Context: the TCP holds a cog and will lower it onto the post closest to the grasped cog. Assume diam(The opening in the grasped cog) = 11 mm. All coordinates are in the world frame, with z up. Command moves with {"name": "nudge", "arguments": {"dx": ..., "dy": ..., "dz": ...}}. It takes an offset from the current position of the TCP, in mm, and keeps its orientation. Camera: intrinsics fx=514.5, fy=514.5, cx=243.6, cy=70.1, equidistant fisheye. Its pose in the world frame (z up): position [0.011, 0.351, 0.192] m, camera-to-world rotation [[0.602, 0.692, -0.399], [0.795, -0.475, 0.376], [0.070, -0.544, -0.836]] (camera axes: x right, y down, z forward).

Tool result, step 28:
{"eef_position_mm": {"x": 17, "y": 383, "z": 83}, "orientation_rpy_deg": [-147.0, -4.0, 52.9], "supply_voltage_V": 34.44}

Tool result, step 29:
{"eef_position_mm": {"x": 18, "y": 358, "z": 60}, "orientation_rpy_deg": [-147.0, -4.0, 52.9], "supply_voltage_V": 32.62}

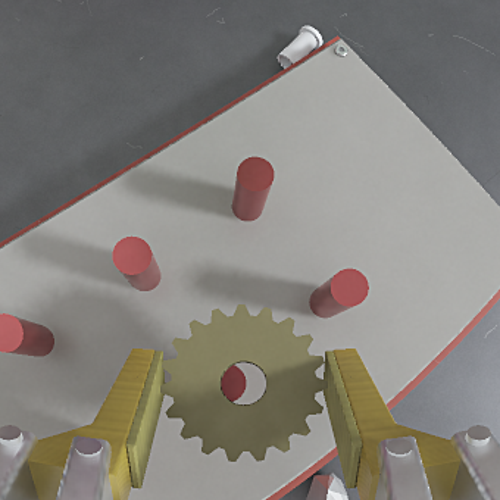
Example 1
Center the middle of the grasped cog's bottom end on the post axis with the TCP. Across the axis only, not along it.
{"name": "nudge", "arguments": {"dx": -3, "dy": -4, "dz": 0}}
